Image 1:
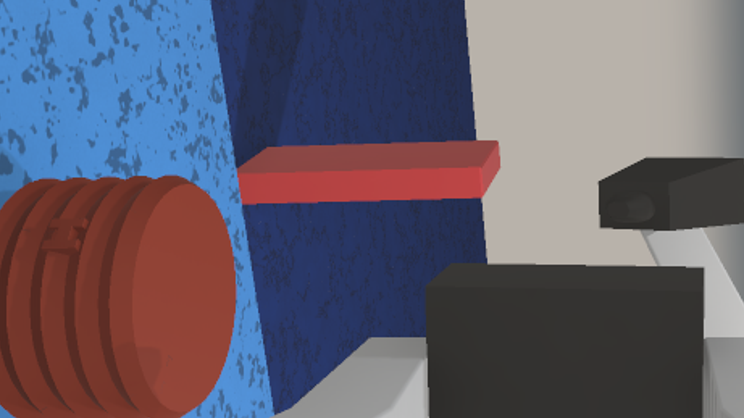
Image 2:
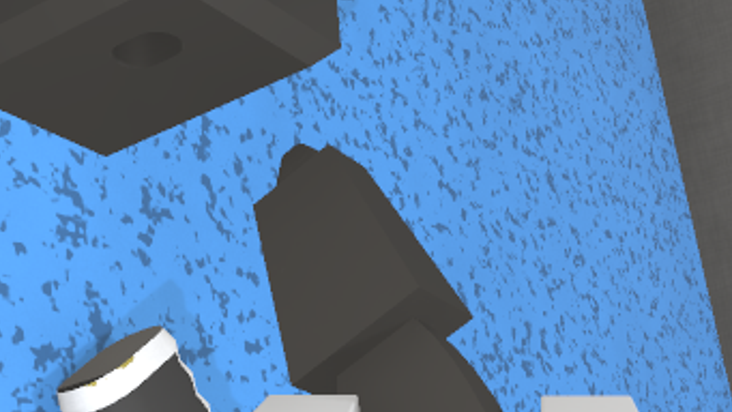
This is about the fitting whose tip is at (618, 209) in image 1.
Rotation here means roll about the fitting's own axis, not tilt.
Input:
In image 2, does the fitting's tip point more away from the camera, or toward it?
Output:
away

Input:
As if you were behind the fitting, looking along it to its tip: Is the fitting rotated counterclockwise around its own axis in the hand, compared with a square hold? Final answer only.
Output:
yes
